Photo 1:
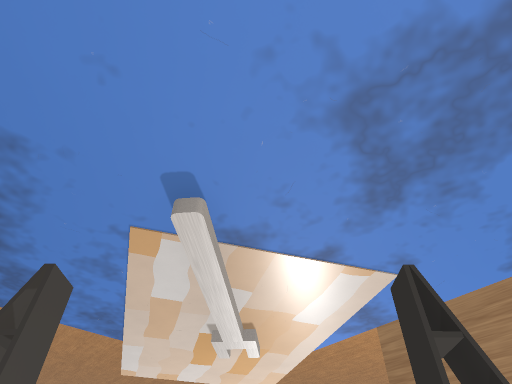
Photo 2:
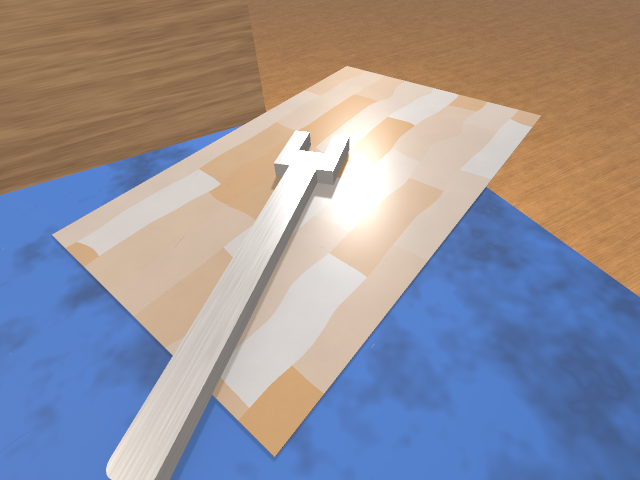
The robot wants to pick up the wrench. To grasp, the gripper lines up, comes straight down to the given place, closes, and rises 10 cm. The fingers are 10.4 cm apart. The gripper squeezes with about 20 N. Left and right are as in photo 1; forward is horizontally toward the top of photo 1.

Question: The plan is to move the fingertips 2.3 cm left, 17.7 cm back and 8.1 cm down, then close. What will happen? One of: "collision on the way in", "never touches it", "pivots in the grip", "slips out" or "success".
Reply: success

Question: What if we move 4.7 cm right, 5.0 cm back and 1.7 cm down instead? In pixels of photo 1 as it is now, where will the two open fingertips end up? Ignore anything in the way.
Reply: (227, 300) and (460, 301)

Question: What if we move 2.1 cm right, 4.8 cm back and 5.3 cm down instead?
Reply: (181, 234) and (383, 234)

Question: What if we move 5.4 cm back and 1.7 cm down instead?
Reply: (125, 303) and (352, 304)

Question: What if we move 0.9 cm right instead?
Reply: (94, 276) and (426, 277)

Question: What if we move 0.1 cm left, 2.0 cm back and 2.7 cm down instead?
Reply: (108, 242) and (362, 243)

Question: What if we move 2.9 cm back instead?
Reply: (94, 316) and (372, 318)

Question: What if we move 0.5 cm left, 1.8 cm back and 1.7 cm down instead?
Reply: (87, 261) and (358, 261)
